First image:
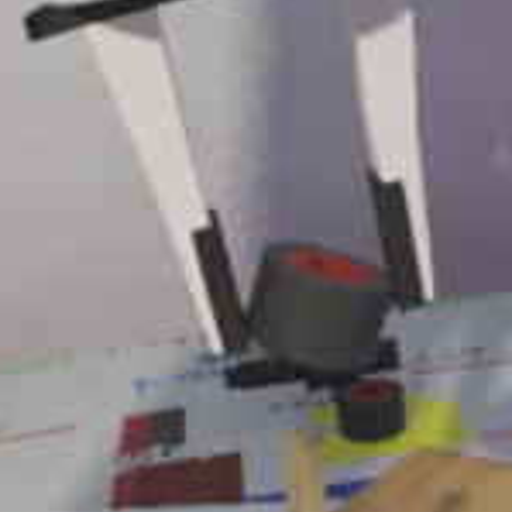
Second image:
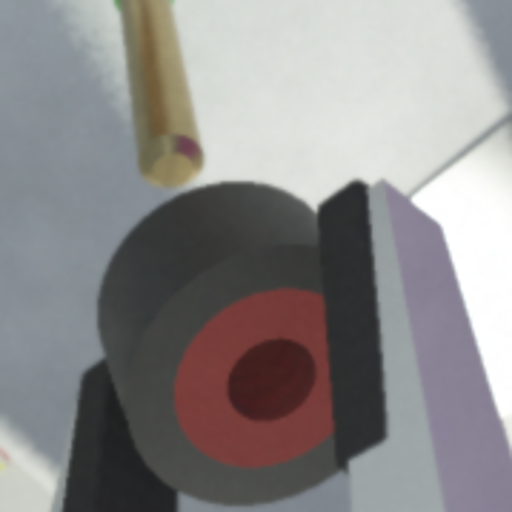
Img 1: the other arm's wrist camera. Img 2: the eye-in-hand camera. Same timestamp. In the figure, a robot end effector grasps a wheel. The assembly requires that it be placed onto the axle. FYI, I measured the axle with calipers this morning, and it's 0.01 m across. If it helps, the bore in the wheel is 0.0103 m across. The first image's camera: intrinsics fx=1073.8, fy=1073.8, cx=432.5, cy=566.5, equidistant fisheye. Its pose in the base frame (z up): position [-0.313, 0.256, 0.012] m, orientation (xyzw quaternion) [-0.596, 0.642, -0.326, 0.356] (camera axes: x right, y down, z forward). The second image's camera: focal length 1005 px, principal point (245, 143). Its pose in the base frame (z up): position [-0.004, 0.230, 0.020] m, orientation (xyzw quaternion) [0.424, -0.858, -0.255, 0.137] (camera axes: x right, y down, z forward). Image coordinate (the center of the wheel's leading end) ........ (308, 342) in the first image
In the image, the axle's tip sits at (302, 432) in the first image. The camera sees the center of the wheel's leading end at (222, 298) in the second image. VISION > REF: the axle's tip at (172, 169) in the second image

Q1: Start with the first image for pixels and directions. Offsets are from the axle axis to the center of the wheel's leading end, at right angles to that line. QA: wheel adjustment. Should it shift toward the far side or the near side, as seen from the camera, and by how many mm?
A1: Far side, 3.1 mm
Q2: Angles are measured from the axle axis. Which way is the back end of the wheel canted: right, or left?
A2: It's canted right.
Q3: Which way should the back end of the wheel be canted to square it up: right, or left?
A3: It should be canted left.
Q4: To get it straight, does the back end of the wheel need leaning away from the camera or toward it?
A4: Toward the camera
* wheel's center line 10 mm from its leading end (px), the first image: (319, 304)
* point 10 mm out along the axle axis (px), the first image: (301, 397)
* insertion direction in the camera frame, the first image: [-0.03, 0.79, 0.62]
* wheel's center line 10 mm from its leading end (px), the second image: (246, 337)
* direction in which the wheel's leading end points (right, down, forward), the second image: [-0.30, -0.32, 0.90]
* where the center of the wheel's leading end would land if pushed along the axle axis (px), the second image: (197, 172)
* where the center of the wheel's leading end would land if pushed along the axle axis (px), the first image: (311, 438)
